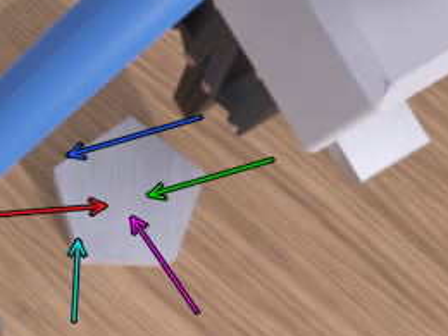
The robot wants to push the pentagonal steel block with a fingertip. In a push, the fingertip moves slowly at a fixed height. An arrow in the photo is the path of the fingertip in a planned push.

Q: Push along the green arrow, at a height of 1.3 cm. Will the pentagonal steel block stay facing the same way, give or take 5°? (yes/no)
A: yes
